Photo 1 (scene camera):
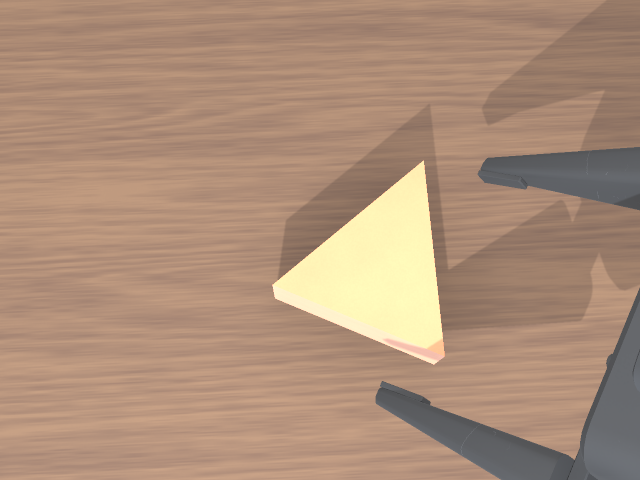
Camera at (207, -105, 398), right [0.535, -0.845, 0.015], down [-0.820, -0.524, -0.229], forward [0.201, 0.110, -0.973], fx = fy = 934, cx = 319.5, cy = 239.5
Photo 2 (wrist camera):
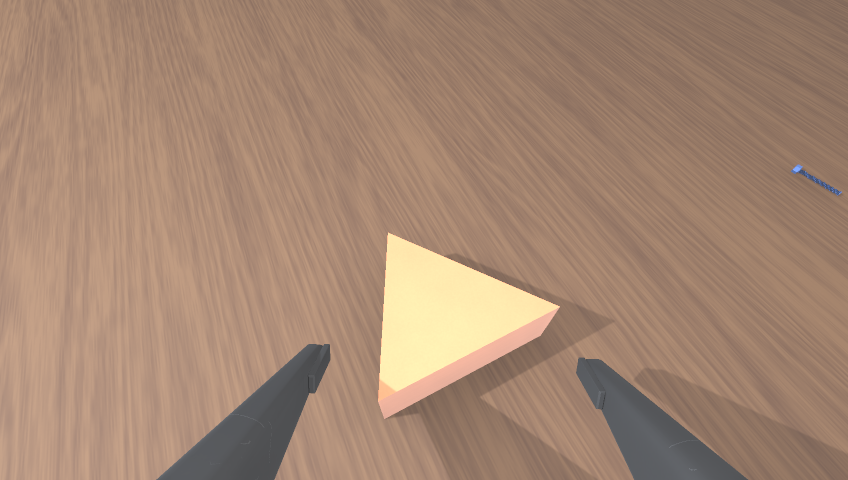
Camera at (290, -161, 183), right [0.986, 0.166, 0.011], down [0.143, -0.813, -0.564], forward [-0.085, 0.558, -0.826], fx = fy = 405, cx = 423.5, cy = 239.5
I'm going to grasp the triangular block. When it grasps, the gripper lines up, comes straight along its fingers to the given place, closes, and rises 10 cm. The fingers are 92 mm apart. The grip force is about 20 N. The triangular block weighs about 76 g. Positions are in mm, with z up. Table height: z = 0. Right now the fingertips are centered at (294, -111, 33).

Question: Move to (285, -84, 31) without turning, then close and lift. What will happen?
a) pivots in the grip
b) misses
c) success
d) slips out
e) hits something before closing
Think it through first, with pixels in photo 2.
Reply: Open fingertips: (329, 288) and (550, 299)
Their height above the table: 31 mm
Way in: a finger hits the triangular block at (553, 310).
Answer: e

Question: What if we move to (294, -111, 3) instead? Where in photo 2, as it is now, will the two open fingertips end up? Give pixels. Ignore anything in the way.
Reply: (342, 374) and (554, 386)

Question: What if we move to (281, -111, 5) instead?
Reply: (313, 368) and (524, 380)

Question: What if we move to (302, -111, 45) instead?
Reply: (345, 344) and (609, 358)

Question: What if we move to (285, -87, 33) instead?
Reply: (325, 291) and (551, 303)

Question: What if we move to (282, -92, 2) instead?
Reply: (329, 331) and (526, 341)

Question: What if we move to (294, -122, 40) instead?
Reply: (317, 377) and (584, 392)
